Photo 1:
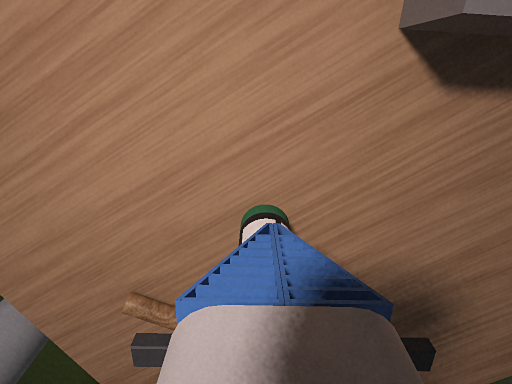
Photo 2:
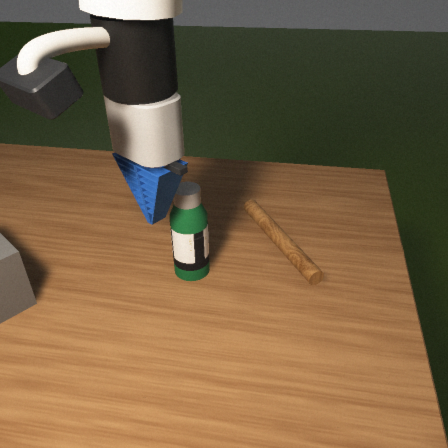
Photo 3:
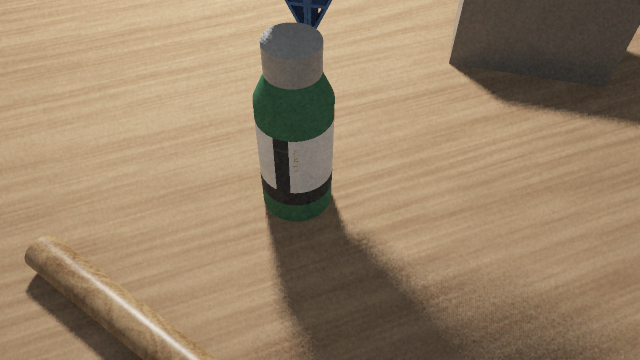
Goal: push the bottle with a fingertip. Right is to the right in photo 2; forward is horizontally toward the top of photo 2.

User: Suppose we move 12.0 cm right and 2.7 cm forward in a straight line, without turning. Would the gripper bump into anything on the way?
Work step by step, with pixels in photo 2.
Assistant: Path of the gripper's tip: (156, 219) to (276, 203)
Height above the table: 9.0 cm to 9.0 cm
After 2.1 cm, a finger hits the bottle at (177, 194).
Answer: Yes.
